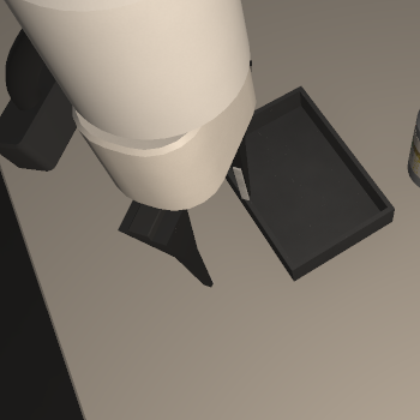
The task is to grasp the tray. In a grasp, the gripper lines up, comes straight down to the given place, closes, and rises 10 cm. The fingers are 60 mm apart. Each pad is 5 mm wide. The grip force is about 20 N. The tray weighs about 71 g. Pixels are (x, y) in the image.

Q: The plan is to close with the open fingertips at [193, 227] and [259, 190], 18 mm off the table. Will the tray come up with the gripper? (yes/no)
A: yes
